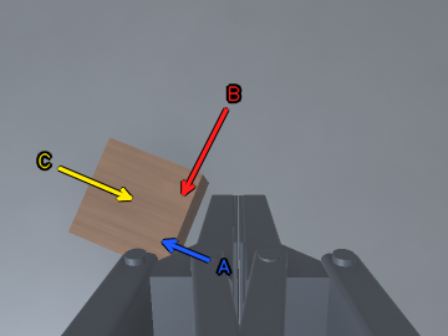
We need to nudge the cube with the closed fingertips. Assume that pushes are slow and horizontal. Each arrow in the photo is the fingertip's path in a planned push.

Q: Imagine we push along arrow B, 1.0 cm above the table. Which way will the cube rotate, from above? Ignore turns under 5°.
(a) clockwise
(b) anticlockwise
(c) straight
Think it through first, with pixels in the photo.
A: The push goes from [226, 109] to [183, 193].
In the photo, it goes mostly down.
The center of mass is at [145, 205]. Projected to the push's height, it's at [151, 206].
The push's line passes right of the center of mass.
Pushing down, right of the center of mass, turns it clockwise.
Answer: a
